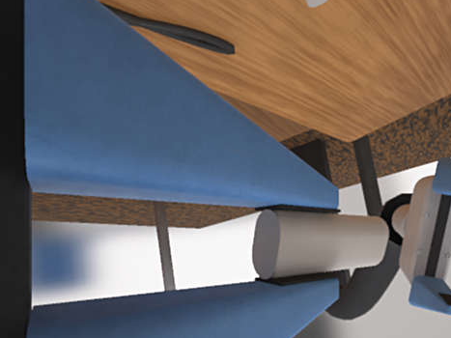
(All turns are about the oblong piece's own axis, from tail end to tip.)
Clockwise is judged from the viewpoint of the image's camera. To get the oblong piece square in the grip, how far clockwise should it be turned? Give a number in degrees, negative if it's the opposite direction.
-16.2

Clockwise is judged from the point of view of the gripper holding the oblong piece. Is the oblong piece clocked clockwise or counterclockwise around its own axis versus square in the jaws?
Clockwise
